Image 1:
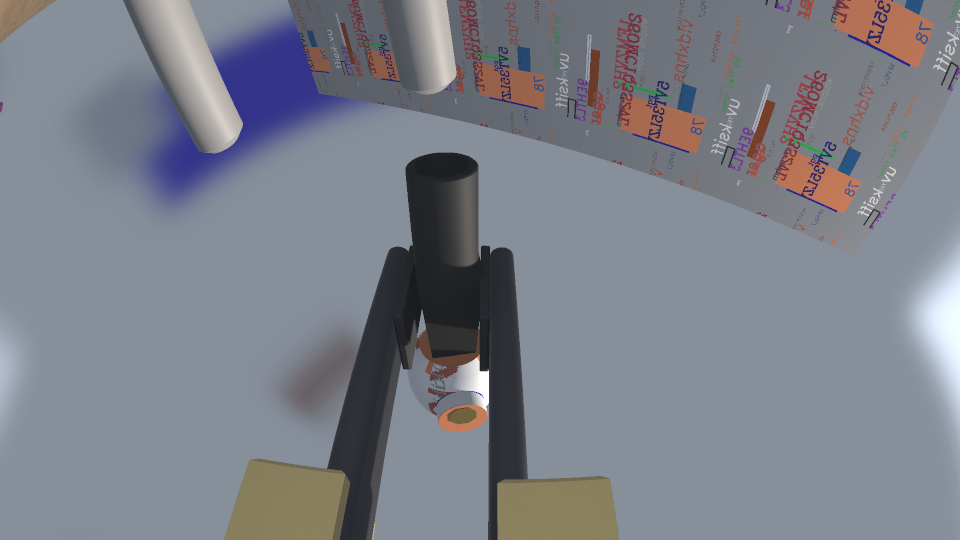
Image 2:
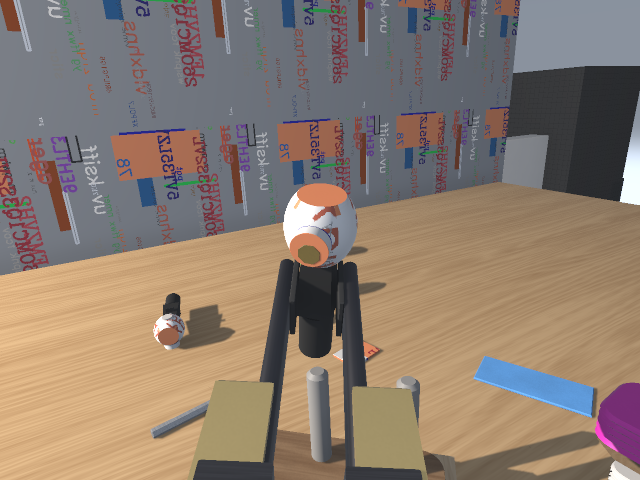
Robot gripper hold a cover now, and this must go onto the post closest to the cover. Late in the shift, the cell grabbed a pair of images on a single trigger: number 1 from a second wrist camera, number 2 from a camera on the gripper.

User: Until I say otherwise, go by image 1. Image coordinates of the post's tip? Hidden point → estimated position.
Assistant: (429, 86)

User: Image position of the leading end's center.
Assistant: (441, 165)

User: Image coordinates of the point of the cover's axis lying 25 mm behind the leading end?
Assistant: (447, 267)

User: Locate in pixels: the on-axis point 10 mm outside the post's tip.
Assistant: (438, 130)

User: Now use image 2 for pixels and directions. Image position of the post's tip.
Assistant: (317, 370)

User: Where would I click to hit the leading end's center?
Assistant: (315, 345)

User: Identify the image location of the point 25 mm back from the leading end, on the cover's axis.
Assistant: (317, 303)

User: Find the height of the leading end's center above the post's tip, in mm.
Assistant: 16

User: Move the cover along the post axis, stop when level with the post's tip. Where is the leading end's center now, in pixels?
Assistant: (316, 375)

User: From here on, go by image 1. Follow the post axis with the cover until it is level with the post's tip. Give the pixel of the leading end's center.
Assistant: (428, 95)

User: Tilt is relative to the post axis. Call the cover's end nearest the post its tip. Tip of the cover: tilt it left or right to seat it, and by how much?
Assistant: Left by 8°

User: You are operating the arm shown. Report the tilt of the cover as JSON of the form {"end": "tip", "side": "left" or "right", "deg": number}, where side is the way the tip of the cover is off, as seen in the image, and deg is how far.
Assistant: {"end": "tip", "side": "right", "deg": 8}

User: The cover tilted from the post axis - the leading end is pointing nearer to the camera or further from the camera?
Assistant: Further

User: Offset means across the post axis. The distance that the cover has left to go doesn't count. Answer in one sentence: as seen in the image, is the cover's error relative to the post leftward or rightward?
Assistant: Its error is leftward.

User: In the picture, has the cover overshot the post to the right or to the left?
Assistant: It has overshot to the left.

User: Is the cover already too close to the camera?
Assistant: Yes

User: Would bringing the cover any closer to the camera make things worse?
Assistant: Yes
